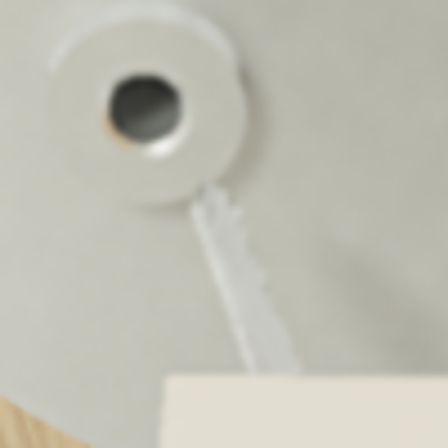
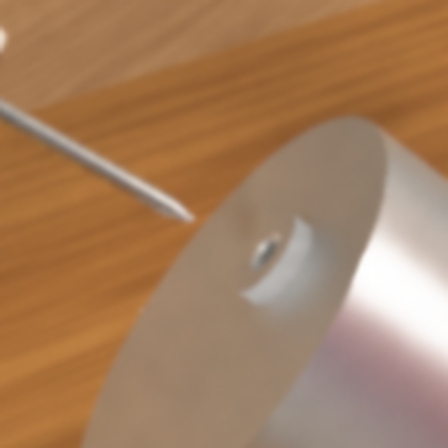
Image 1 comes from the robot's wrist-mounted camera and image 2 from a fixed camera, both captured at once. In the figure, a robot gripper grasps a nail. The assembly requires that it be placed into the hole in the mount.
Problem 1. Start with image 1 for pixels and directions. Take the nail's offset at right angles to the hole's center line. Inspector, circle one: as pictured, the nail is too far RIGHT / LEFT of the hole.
Right
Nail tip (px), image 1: (203, 181)
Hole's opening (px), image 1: (145, 112)
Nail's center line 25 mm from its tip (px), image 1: (266, 347)
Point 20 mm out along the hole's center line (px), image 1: (138, 233)
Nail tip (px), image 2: (193, 220)
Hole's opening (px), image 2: (265, 252)
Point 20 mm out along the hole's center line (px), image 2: (164, 178)
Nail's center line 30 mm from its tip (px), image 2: (24, 124)
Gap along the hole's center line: 11 mm
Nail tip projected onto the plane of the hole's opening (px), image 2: (249, 261)
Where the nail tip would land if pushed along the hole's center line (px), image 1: (204, 115)
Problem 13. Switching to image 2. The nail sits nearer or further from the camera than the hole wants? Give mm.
Further, 3 mm.
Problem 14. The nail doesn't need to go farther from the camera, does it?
No, it doesn't.
